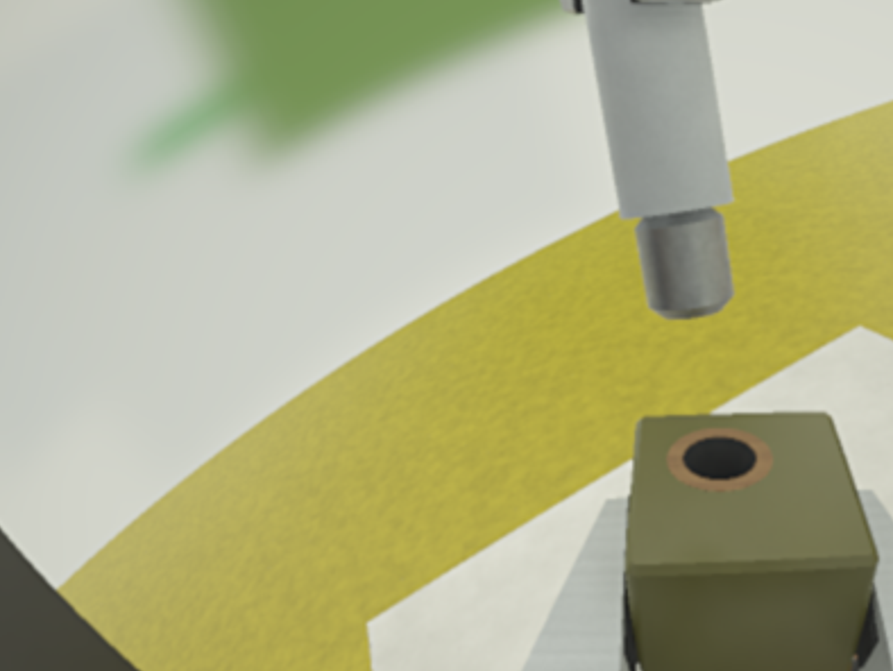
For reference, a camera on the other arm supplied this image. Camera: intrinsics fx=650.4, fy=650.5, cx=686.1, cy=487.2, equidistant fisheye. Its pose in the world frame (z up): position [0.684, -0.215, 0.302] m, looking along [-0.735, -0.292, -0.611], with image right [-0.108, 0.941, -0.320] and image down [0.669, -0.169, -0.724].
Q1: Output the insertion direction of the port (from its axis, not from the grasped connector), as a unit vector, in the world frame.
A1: [0.05, -0.29, -0.96]
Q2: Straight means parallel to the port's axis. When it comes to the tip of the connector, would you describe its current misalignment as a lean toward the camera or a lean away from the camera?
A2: Toward
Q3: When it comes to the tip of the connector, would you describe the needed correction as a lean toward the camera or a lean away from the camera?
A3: Away
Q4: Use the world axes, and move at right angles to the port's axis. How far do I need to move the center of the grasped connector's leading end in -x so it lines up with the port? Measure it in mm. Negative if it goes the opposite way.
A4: 2
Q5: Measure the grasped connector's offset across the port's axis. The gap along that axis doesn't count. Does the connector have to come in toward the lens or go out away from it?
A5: out
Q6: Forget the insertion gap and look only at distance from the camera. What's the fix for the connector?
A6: Move it away from the camera.
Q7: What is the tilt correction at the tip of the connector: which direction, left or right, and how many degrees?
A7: Left, 7°
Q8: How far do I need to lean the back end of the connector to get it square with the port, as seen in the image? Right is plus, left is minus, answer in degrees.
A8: 7°
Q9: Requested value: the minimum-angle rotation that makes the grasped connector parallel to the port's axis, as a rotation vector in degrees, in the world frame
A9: [-8, 9, -3]
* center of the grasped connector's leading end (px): (692, 311)
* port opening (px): (719, 457)
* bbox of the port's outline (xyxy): [682, 436, 757, 481]
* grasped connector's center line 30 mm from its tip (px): (657, 88)
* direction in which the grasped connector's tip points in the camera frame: [0.15, 0.87, 0.47]
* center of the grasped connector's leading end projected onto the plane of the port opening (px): (697, 466)
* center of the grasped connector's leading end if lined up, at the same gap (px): (718, 305)
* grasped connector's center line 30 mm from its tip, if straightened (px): (685, 84)
